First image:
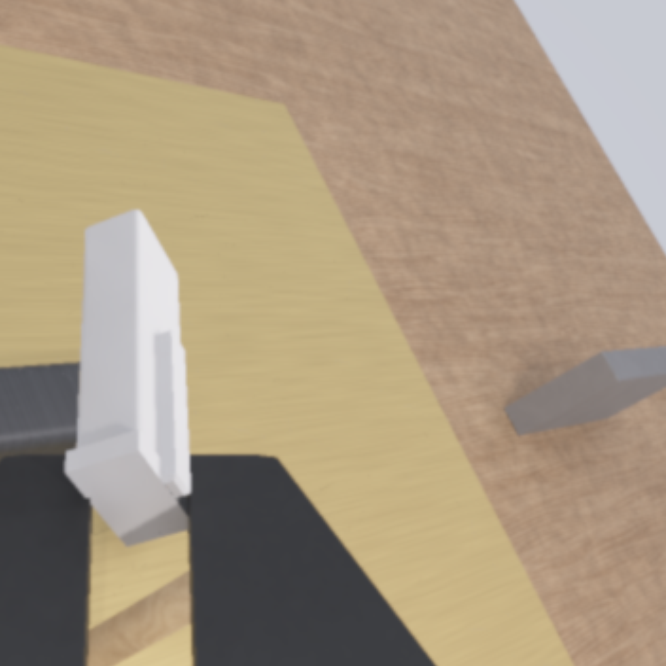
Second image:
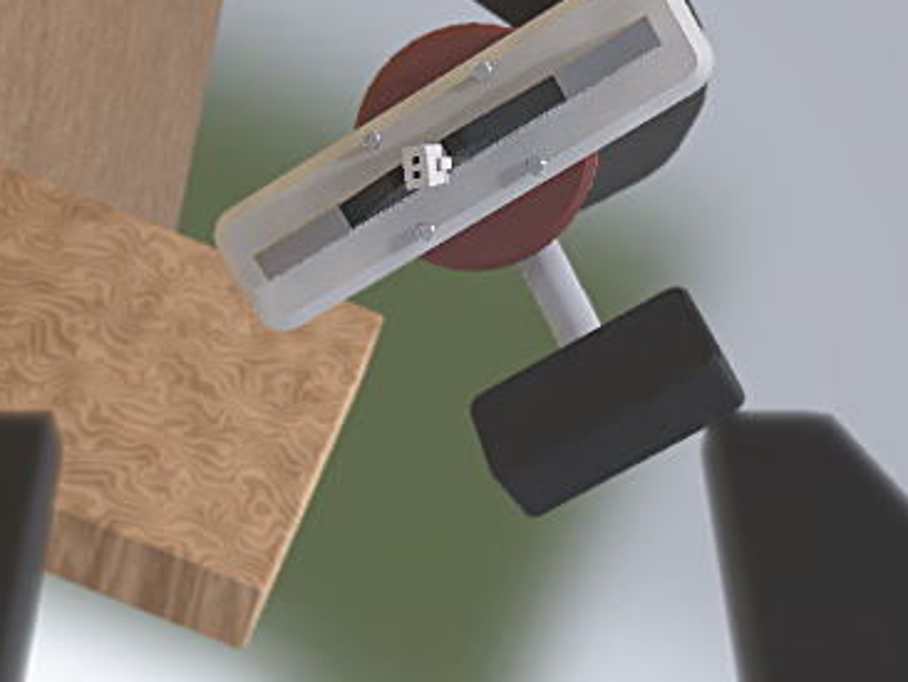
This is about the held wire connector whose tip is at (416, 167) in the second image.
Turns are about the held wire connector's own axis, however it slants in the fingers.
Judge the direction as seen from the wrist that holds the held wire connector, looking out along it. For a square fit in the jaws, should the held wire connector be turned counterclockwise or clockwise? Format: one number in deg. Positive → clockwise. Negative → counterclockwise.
24.9
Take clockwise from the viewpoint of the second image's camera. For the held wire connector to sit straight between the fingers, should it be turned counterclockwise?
yes
